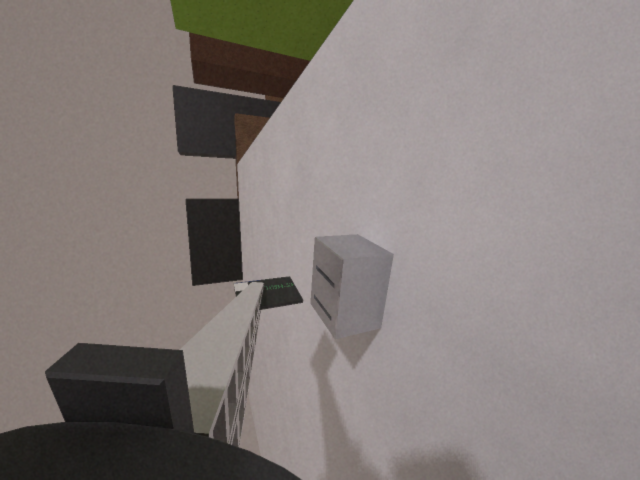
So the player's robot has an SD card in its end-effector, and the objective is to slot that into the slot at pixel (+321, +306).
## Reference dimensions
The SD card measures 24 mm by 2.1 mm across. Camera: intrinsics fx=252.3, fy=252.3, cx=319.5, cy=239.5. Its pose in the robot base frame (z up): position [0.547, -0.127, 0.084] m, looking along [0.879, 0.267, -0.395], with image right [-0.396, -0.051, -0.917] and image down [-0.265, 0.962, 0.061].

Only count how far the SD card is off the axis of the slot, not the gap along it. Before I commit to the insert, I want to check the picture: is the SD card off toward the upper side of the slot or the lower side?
It's off toward the upper side in the picture.

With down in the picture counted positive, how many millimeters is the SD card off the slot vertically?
-12 mm

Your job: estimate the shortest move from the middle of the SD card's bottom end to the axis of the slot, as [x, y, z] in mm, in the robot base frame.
[-6.8, 9.9, 0.0]

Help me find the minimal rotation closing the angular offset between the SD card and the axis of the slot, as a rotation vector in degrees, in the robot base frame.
[0, 0, 0]

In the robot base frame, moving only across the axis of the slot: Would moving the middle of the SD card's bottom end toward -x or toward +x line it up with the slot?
-x

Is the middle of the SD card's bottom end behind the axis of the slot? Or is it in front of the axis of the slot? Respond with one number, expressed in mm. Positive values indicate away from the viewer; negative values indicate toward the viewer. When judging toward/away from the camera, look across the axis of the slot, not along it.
1

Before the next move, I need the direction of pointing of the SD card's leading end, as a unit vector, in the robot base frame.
[0.00, 0.00, -1.00]
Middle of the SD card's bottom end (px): (296, 288)
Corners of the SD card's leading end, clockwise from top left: (290, 276), (303, 299), (303, 302), (289, 279)
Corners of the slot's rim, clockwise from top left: (314, 293), (331, 317), (331, 321), (313, 297)
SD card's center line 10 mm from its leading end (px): (278, 291)
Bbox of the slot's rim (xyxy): [313, 293, 331, 321]

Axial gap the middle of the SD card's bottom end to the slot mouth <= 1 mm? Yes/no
No
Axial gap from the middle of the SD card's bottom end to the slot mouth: 13 mm
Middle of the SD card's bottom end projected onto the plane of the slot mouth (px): (318, 285)
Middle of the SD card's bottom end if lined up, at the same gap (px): (299, 310)
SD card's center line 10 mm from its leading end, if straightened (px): (278, 291)
